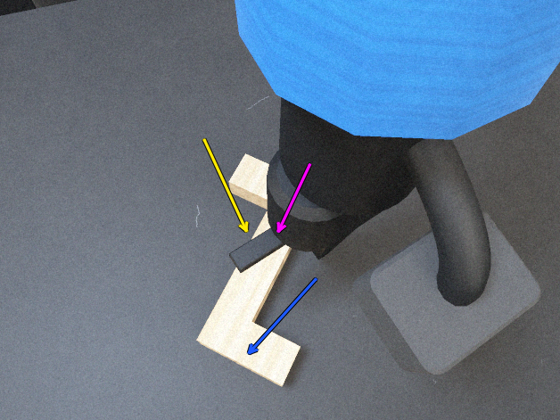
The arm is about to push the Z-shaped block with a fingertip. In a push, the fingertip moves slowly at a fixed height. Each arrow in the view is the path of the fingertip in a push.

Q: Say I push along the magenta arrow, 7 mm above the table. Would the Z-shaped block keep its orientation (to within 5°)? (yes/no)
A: yes
